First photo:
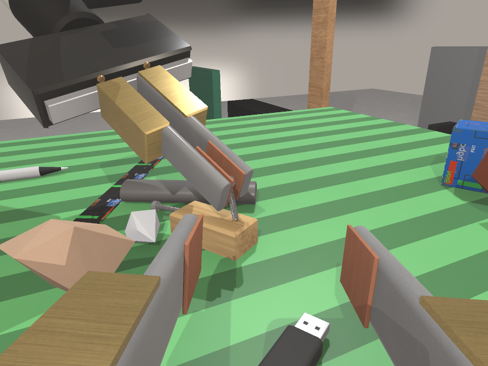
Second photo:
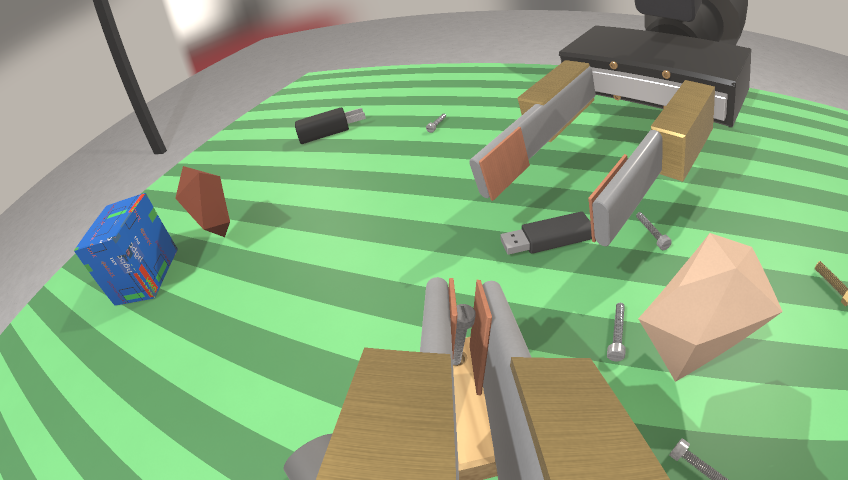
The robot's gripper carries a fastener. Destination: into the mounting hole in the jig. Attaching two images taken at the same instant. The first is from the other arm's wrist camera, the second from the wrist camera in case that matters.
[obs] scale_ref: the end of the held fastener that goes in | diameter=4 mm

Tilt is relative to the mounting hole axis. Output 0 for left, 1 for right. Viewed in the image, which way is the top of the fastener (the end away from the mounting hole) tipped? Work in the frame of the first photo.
0

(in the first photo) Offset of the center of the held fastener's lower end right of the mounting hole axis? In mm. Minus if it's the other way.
-0.4

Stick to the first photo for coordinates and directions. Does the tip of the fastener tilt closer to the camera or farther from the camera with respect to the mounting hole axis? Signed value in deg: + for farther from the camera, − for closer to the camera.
7.3

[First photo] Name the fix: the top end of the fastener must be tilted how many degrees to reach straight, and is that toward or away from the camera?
7.3 degrees away from the camera

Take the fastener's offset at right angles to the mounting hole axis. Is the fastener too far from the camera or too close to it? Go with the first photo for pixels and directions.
Too far from the camera, by 1.4 mm.

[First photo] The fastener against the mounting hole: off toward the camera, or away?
away

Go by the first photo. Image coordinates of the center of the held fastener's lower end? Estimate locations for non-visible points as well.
(235, 217)

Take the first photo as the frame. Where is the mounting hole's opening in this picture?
(236, 219)

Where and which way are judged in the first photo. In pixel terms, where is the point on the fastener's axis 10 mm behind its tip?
(232, 204)

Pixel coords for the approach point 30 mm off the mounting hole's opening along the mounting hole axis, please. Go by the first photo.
(234, 173)

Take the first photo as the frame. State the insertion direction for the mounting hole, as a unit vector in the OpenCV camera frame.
[0.02, 0.92, 0.38]

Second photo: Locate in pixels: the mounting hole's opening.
(457, 358)

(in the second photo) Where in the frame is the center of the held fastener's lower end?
(455, 360)

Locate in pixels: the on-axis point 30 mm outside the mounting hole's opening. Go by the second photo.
(448, 305)

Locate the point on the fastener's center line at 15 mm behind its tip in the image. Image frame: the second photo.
(459, 336)

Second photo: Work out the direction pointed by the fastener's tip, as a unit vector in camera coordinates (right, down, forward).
[-0.04, 0.76, 0.65]

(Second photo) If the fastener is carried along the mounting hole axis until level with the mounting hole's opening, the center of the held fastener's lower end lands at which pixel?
(455, 361)

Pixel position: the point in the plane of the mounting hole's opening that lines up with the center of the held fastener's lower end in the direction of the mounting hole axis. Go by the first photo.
(235, 218)

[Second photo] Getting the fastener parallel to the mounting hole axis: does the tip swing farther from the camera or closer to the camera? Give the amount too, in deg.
1.8 degrees closer

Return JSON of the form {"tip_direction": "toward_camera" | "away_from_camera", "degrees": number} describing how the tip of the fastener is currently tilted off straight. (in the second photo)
{"tip_direction": "away_from_camera", "degrees": 1.8}
